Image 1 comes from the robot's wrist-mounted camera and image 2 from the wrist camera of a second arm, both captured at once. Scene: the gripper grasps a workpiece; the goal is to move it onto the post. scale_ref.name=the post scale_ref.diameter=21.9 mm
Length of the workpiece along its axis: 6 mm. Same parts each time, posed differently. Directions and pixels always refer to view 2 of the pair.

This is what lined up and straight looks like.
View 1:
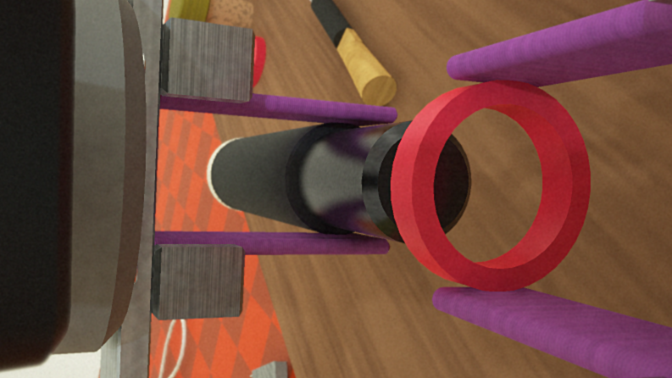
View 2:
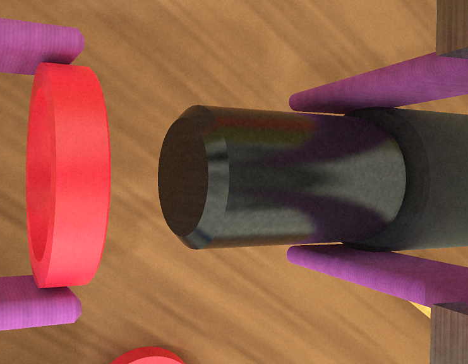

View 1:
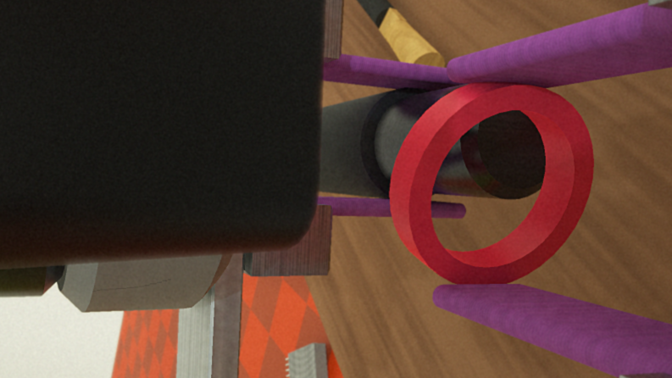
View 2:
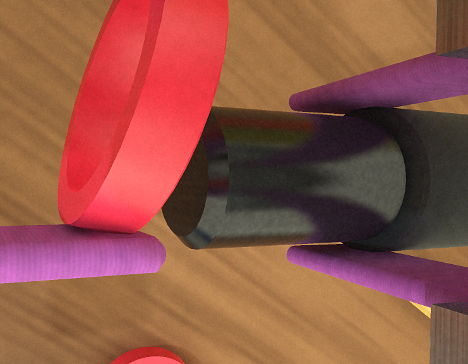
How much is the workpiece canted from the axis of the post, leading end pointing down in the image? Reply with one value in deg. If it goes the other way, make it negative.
15
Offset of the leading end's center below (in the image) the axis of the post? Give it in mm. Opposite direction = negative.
-9.0
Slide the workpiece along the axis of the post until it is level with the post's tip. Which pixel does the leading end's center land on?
[237, 111]
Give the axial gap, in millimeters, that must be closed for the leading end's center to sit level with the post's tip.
10.7 mm

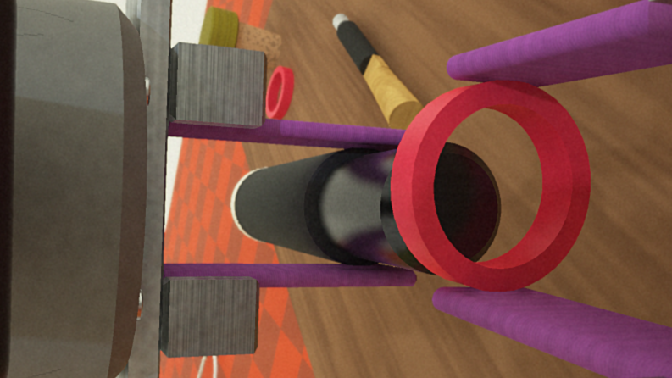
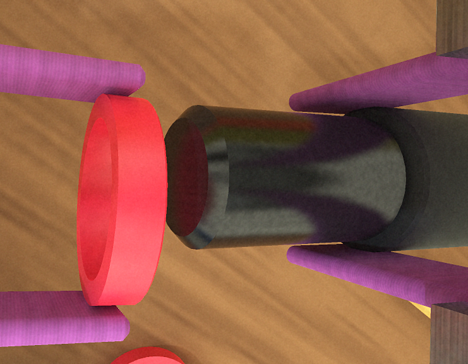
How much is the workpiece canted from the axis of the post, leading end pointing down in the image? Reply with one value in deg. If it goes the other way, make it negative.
3
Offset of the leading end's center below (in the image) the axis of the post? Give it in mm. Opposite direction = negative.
3.5
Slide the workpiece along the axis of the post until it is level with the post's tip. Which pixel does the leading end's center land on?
[177, 200]
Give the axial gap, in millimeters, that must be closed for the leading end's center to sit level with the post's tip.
7.1 mm

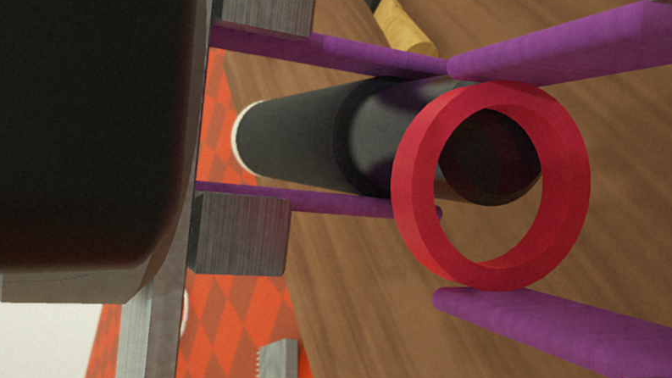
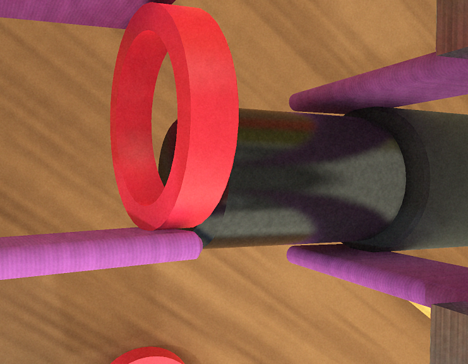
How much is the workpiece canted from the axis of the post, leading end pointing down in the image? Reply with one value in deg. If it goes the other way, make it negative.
-2
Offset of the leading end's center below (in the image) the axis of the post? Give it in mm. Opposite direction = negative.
-8.1
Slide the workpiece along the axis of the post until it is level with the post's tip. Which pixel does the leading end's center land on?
[195, 121]
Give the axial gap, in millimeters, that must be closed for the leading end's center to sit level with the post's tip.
2.2 mm

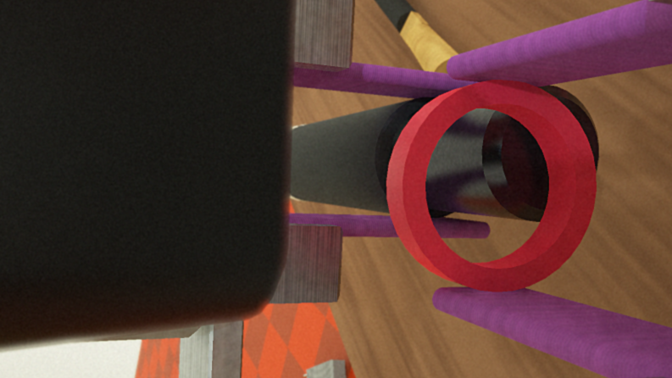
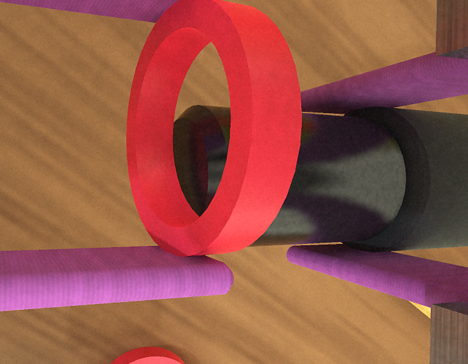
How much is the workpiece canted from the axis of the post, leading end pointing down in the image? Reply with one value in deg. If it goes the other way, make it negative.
0
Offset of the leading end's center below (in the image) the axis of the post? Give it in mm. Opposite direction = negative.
-6.3
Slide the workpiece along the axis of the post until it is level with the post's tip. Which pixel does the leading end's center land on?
[224, 132]
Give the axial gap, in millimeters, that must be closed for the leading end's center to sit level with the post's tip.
1.2 mm
